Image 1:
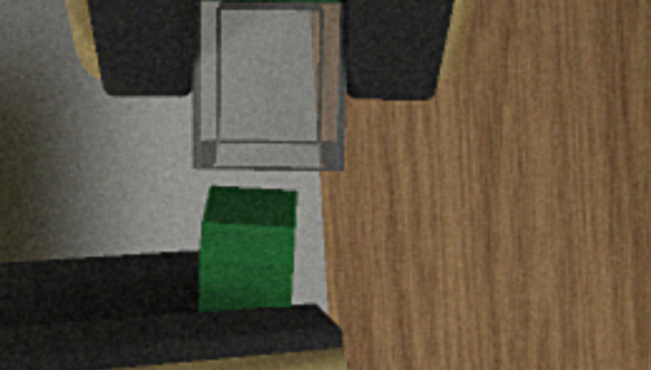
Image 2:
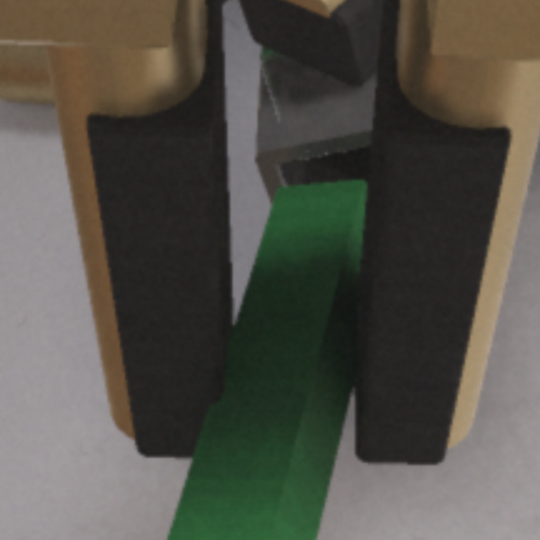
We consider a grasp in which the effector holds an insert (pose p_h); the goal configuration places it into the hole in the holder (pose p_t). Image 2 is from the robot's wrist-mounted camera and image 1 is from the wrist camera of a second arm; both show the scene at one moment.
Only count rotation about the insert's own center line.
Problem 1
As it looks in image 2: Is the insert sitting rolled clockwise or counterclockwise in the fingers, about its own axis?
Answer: counterclockwise
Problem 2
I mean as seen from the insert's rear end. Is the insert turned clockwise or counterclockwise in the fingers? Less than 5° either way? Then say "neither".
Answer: counterclockwise
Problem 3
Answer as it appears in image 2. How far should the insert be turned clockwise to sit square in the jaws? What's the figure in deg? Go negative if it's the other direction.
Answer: 19
